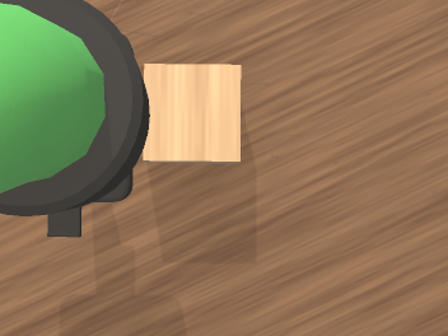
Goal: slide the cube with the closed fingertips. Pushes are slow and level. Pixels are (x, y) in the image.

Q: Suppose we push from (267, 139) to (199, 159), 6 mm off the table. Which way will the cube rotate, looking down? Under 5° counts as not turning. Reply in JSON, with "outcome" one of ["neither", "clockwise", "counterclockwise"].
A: {"outcome": "clockwise"}
